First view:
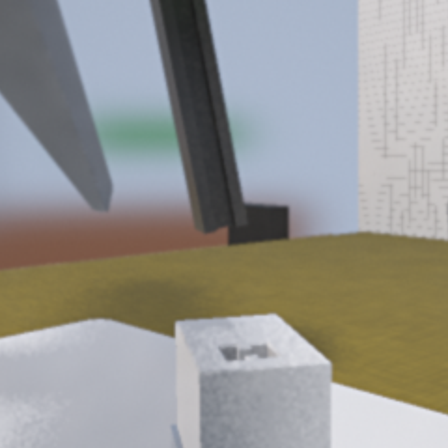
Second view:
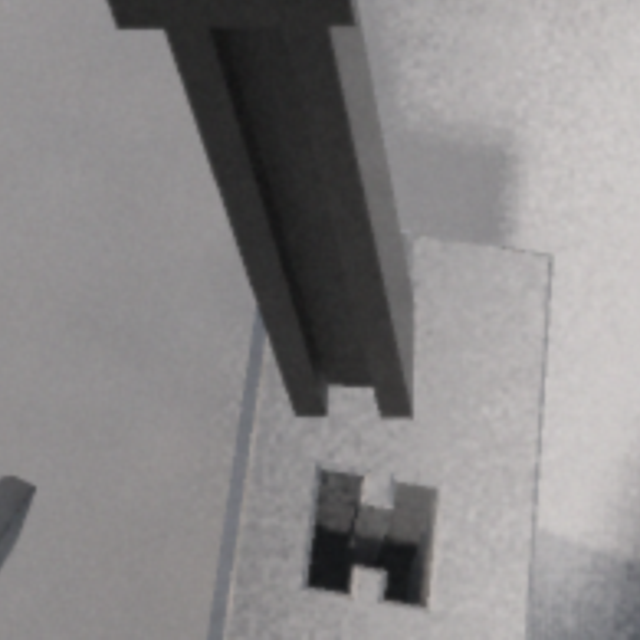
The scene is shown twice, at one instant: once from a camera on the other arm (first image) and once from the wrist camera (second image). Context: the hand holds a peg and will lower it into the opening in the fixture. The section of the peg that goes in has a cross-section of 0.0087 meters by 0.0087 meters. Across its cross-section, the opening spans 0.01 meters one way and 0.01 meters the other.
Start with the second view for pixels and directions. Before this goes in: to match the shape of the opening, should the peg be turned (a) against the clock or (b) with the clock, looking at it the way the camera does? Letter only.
b
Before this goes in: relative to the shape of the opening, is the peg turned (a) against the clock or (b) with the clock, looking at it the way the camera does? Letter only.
a
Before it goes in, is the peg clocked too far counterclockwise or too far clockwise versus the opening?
counterclockwise
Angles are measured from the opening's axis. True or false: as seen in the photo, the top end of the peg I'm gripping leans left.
True
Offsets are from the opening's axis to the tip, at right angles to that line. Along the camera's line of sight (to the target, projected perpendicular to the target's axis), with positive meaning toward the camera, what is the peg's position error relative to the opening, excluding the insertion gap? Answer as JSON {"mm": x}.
{"mm": -4}
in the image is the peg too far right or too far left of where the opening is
too far left
